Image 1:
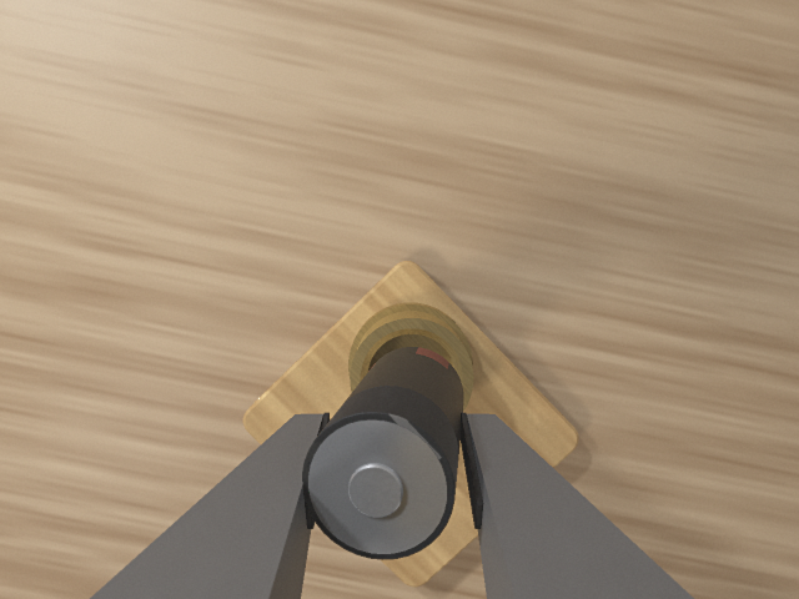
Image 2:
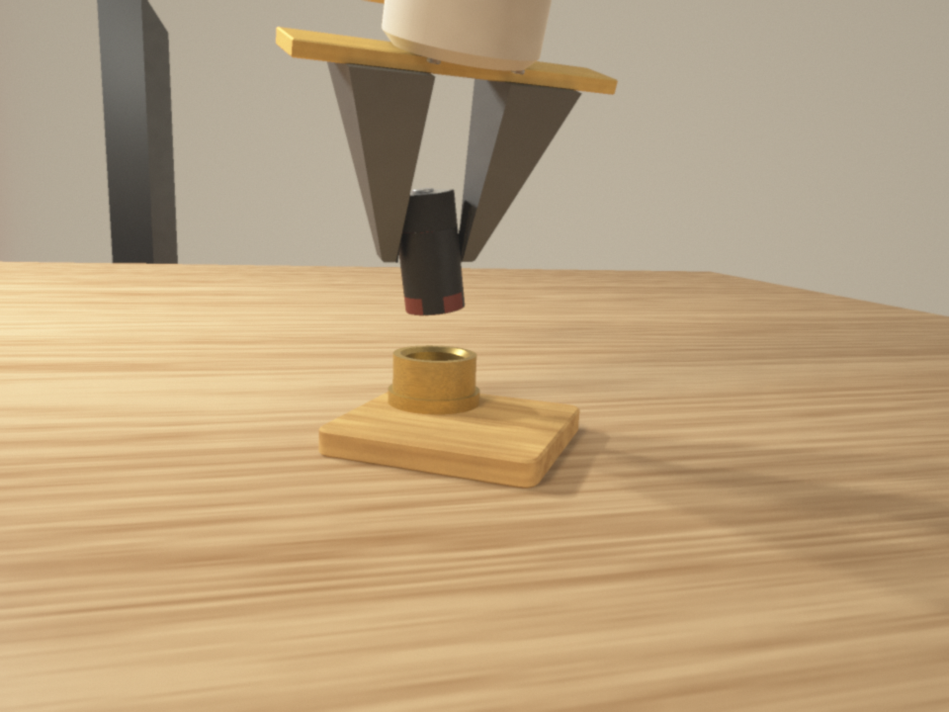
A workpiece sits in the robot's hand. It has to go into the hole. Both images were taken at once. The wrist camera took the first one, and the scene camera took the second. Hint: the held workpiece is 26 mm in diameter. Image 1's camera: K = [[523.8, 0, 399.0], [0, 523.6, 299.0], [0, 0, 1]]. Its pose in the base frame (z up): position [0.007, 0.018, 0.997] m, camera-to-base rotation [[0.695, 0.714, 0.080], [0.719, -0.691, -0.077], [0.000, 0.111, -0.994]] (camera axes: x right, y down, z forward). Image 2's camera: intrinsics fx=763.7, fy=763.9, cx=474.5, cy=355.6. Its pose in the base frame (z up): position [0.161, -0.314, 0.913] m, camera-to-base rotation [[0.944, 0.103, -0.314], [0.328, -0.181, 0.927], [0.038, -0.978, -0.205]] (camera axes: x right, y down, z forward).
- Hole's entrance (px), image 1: x=411, y=379
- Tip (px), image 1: x=413, y=395
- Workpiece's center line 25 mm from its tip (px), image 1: x=399, y=431
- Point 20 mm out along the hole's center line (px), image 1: x=413, y=399
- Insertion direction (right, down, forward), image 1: [0.00, -0.11, 0.99]
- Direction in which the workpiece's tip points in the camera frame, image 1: [0.15, -0.13, 0.98]
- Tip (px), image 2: x=435, y=308
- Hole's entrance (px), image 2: x=435, y=353
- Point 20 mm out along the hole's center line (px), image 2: x=436, y=308
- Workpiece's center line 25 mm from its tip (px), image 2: x=429, y=251
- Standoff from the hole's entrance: 19.6 mm
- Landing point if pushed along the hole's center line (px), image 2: x=434, y=353
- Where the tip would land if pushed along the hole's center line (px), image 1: x=411, y=376
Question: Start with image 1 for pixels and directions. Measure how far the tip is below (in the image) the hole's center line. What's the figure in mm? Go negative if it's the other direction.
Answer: -1.0
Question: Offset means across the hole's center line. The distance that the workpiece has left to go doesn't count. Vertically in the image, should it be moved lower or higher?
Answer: Lower
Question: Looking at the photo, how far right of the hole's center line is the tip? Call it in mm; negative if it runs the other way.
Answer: 0.0
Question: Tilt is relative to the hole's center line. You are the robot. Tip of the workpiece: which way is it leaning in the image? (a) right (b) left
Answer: a
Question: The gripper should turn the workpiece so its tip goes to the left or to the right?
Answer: So the tip goes to the left.
